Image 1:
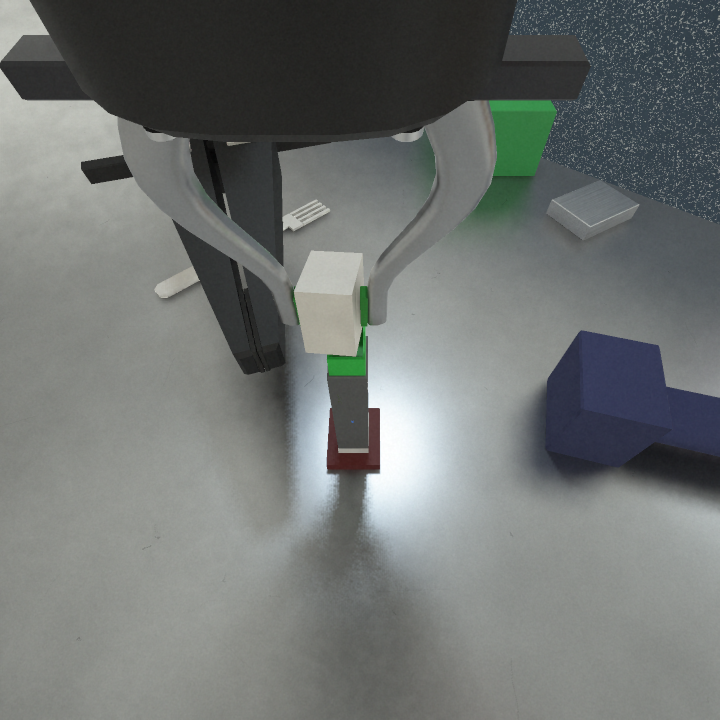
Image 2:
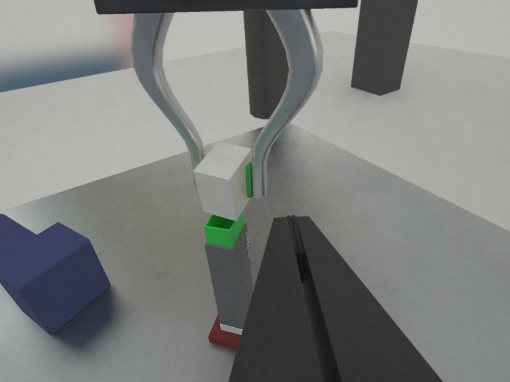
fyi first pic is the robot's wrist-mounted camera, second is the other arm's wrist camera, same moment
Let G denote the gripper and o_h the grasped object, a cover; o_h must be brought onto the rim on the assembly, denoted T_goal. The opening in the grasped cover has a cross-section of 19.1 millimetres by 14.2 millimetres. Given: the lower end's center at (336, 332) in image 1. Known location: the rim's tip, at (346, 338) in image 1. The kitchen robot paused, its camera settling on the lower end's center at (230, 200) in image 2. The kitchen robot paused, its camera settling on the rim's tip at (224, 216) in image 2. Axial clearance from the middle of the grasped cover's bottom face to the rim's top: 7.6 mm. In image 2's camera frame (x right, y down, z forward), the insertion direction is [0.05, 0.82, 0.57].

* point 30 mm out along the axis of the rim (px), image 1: (342, 278)
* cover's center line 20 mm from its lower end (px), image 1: (331, 284)
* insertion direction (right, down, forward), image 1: [0.00, 0.57, 0.82]
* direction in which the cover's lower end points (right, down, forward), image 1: [0.02, 0.69, 0.72]
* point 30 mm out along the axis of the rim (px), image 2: (216, 162)
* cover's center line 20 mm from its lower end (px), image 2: (224, 168)
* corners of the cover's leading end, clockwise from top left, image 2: (225, 182), (255, 190), (236, 221), (204, 212)
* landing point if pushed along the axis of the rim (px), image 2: (232, 213)
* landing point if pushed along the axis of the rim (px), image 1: (338, 346)
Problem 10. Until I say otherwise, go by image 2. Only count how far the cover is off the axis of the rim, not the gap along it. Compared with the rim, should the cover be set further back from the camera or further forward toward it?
Further forward
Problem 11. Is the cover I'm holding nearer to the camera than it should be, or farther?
It's farther than it should be.
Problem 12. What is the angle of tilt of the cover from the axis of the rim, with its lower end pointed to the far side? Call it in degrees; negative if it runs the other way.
+8
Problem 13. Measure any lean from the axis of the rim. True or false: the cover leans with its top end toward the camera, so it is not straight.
True
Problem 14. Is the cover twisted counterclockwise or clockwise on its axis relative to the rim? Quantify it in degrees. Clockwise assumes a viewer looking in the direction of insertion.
clockwise, 7 deg
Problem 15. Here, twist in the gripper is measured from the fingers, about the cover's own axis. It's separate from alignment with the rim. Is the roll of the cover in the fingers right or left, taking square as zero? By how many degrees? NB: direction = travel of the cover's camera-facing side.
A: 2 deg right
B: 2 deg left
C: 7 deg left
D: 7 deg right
C
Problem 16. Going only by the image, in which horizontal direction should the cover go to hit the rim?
Leftward
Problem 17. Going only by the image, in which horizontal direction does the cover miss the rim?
Rightward
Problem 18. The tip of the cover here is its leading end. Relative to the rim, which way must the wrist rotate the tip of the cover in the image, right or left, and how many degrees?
Left, 2 degrees
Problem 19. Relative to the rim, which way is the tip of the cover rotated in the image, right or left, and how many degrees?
Right, 2 degrees
